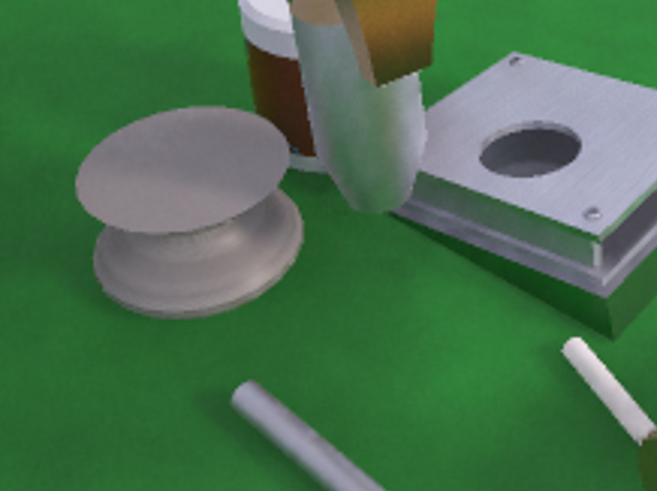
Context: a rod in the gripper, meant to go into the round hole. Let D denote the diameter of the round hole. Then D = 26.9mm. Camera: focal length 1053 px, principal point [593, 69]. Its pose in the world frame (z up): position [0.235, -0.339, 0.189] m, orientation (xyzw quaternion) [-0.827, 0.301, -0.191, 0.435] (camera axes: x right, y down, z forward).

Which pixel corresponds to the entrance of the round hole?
[529, 148]
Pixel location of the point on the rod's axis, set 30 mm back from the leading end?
[362, 83]
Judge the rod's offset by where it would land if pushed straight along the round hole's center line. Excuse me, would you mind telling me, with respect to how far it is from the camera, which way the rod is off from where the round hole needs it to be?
Too near the camera
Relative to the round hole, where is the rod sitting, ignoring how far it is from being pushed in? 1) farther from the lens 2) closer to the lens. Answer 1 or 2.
2
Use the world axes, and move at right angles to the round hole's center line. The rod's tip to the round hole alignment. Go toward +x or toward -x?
+x
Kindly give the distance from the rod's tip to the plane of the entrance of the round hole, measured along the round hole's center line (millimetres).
7 mm
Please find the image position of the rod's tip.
[379, 195]
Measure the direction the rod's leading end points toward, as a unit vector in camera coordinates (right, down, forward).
[0.03, 0.88, 0.48]
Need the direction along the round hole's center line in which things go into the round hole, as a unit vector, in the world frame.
[0.04, -0.15, -0.99]
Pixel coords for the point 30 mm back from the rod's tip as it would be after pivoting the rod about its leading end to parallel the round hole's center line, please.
[356, 83]
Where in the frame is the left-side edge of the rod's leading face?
[348, 199]
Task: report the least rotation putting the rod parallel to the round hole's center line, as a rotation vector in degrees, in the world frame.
[-2, -2, 0]
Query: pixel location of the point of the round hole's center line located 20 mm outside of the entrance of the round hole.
[521, 80]
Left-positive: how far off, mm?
38 mm
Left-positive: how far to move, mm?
-38 mm
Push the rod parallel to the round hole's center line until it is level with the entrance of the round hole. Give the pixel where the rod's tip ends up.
[384, 218]
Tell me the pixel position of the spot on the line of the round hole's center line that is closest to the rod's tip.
[527, 125]
